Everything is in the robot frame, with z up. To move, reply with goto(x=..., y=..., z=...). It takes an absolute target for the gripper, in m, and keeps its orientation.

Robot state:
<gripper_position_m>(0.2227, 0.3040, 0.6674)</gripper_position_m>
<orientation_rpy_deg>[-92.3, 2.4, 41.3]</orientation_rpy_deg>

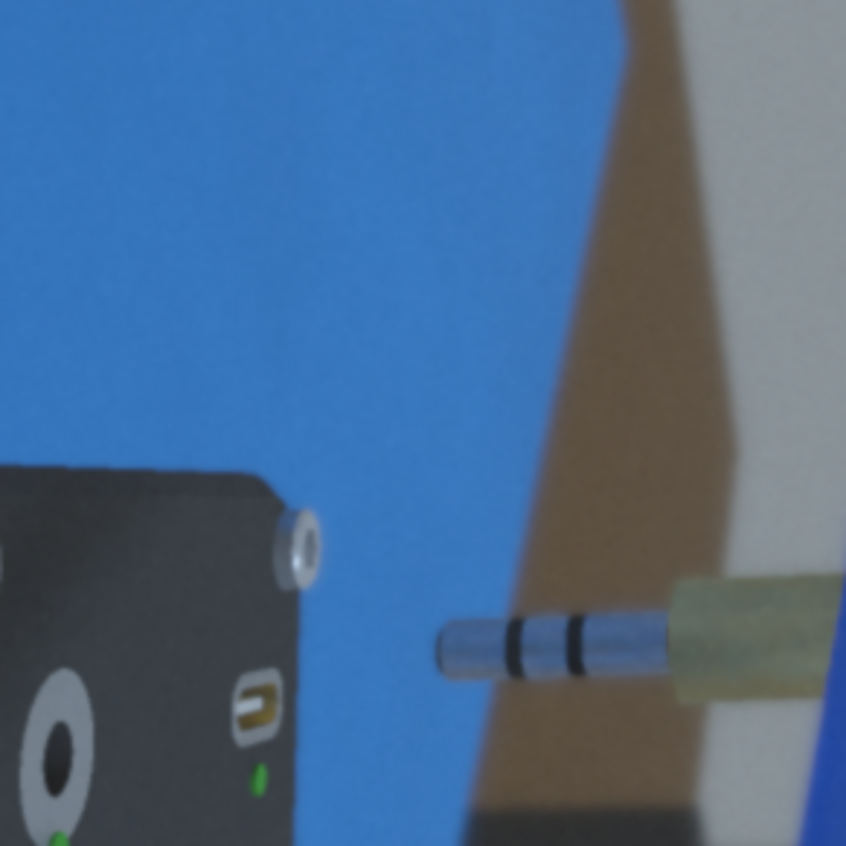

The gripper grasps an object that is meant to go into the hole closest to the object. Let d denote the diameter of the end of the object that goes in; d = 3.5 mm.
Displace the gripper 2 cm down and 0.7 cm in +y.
goto(x=0.2227, y=0.3110, z=0.6474)

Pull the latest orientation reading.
[-92.3, 2.4, 41.3]

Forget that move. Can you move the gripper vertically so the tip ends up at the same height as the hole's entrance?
goto(x=0.2227, y=0.3040, z=0.6473)
